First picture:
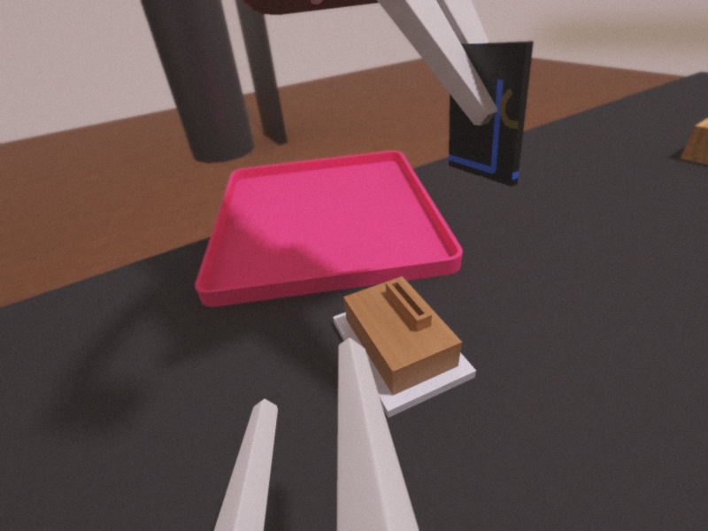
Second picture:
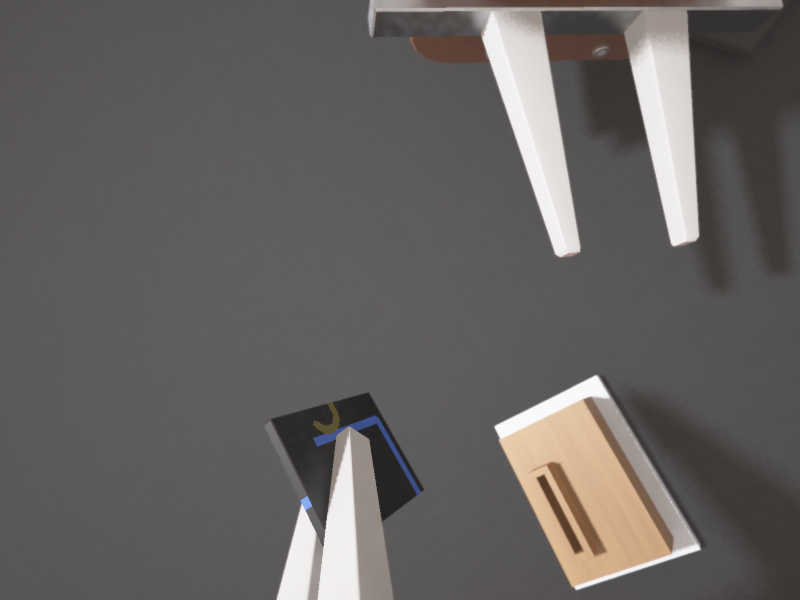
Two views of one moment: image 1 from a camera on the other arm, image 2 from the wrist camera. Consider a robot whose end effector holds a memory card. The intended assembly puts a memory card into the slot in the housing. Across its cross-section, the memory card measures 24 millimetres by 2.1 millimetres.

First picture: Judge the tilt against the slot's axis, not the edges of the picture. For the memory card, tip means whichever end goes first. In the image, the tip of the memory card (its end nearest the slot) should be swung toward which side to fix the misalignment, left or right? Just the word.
left

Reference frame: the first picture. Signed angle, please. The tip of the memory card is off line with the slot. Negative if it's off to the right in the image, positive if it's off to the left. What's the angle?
-3°

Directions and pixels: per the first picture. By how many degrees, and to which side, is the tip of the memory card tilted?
3° to the right

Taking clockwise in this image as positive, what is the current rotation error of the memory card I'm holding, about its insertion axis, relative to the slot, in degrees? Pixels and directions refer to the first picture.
-5°

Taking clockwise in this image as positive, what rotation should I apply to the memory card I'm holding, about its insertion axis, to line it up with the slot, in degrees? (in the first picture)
+5°

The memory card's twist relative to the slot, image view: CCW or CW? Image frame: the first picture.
CCW

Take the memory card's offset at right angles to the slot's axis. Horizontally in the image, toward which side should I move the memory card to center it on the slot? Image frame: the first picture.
The left.

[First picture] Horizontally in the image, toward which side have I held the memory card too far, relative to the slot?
The right.

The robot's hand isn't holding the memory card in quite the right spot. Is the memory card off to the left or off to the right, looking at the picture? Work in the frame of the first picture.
It's off to the right.

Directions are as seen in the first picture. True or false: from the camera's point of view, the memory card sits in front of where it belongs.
True

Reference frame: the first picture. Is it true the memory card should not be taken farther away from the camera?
No

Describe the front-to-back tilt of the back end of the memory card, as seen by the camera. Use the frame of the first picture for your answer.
Leaning away from the camera

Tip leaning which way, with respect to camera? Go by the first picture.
Toward the camera.

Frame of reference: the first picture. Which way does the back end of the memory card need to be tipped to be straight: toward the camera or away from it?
The back end needs to be tipped toward the camera.
